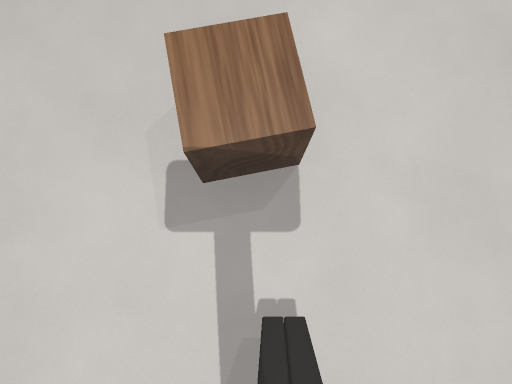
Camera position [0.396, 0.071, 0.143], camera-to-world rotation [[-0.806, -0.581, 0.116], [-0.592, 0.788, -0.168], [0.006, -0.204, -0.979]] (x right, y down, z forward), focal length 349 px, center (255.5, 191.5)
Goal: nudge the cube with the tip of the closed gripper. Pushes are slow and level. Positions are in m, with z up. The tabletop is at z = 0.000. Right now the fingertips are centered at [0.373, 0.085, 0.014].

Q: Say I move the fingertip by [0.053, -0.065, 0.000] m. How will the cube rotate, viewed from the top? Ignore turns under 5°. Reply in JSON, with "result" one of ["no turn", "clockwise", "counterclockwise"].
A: {"result": "counterclockwise"}

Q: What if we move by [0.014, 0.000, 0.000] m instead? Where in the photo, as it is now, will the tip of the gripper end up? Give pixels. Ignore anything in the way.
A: [250, 313]

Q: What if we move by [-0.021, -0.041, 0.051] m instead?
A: [492, 287]

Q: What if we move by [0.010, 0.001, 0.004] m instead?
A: [258, 323]

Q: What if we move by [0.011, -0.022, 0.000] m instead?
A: [293, 267]
